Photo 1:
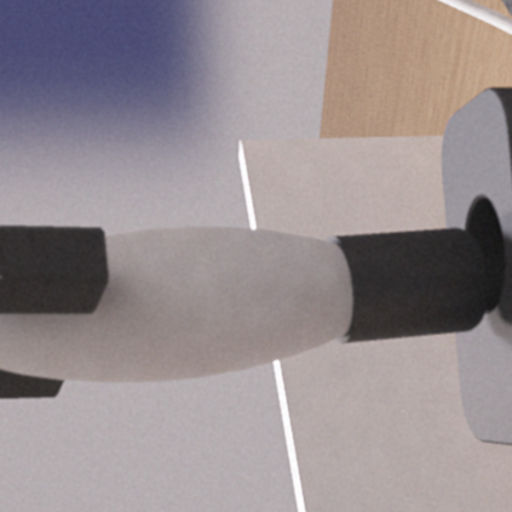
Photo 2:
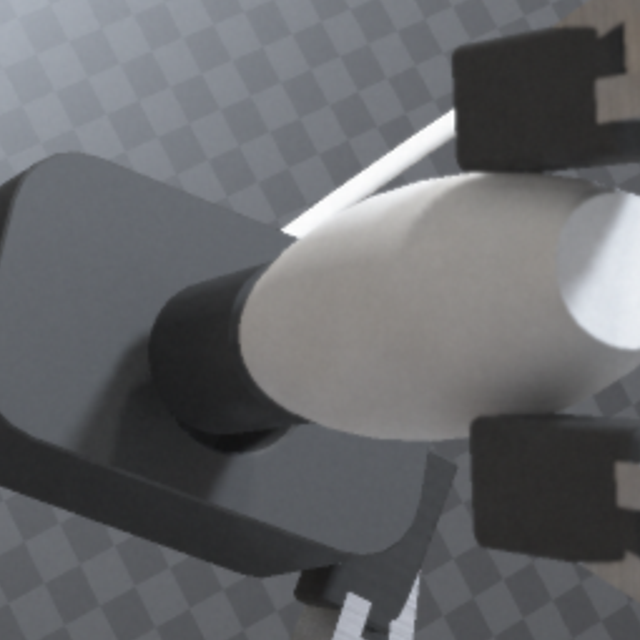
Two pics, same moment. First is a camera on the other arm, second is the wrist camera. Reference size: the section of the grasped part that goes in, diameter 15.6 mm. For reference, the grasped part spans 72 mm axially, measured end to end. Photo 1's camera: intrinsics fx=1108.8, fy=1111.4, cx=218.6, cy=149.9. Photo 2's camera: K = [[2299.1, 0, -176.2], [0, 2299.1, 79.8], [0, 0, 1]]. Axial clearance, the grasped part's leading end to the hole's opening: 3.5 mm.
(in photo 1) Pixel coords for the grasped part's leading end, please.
(464,279)
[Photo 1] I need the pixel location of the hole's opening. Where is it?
(483,253)
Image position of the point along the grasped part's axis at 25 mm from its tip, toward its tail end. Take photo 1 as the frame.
(306,292)
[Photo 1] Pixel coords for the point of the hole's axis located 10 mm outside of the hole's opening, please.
(419,255)
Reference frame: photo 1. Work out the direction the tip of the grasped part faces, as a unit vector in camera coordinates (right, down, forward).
[0.97, -0.05, 0.25]
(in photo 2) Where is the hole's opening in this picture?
(233,369)
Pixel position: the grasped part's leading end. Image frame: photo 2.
(216,357)
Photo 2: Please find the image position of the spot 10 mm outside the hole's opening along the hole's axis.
(283,351)
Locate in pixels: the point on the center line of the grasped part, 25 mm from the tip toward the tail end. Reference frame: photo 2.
(327,333)
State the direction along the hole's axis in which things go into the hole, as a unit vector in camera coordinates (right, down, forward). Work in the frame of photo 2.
[-0.33, 0.29, 0.90]
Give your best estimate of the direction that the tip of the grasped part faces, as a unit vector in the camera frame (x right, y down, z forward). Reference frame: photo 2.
[-0.24, 0.20, 0.95]
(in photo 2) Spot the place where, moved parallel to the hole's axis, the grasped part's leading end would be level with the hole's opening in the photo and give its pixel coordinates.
(200,364)
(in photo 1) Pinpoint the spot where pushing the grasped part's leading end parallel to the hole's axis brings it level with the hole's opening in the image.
(487,278)
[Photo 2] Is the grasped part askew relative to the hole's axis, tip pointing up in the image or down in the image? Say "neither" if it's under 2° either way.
up
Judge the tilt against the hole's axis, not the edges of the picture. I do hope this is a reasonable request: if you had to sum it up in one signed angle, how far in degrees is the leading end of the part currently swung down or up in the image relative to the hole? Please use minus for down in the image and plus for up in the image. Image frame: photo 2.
+4°
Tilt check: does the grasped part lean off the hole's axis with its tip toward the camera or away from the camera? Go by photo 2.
away
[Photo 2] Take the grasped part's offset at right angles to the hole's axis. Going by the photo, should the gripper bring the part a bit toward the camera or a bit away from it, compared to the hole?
A bit away from the camera, 3 mm.
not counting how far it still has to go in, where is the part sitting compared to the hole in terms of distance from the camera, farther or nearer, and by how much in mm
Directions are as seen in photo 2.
nearer, 3 mm
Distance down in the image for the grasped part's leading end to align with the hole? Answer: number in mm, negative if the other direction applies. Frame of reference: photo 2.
2
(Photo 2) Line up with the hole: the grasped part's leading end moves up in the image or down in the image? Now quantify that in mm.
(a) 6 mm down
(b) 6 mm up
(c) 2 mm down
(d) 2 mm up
c
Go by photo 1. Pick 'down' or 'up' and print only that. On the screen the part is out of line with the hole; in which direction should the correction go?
up
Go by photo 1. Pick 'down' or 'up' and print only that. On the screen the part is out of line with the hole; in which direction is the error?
down
